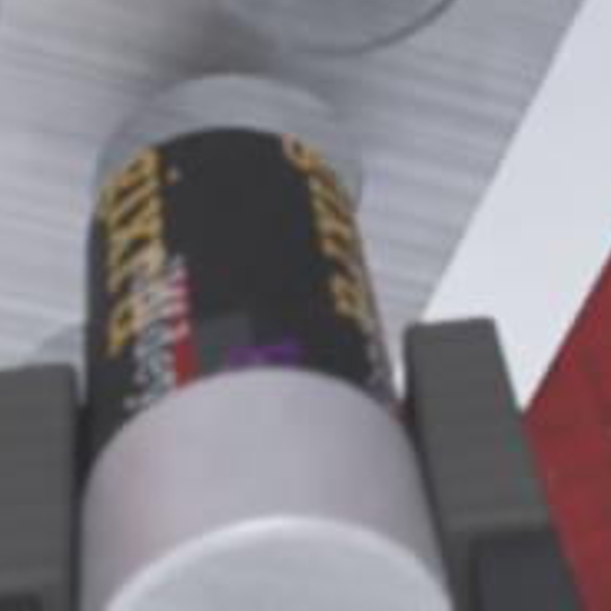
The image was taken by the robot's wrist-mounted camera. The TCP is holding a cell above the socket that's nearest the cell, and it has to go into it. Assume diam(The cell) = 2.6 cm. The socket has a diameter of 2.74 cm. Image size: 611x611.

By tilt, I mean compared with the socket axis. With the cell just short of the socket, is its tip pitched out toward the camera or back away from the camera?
Back away from the camera
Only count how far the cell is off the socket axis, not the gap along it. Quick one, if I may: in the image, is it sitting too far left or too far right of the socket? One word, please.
left
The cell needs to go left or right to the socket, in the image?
Right
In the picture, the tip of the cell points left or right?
left
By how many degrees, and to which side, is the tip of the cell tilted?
2° to the left
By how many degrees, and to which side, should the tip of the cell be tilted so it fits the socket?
2° to the right
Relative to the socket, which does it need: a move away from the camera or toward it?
away
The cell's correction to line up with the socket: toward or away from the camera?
Away
